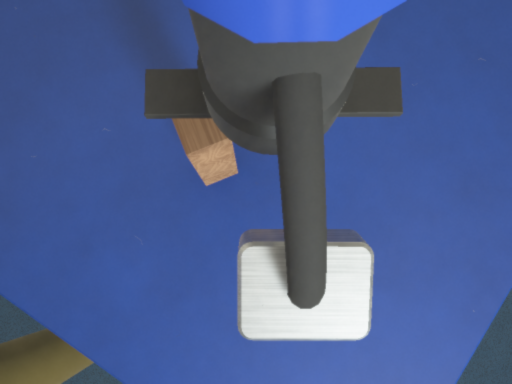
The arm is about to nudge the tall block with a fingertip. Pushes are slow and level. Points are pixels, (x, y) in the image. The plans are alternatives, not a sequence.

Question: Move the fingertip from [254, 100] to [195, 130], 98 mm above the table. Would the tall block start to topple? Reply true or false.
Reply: true

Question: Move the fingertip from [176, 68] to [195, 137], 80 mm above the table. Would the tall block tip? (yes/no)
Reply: yes
